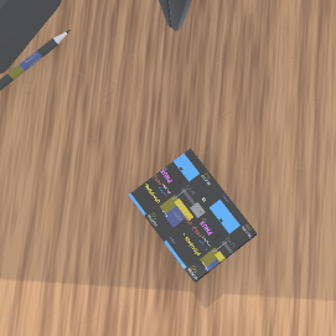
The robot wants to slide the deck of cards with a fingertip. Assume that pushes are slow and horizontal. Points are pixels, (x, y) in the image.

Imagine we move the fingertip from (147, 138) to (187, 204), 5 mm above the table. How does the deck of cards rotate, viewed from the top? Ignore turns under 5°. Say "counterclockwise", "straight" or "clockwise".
straight

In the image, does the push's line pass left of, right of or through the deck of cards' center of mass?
Through it

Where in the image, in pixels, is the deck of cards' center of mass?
(193, 215)

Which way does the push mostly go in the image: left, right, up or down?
down
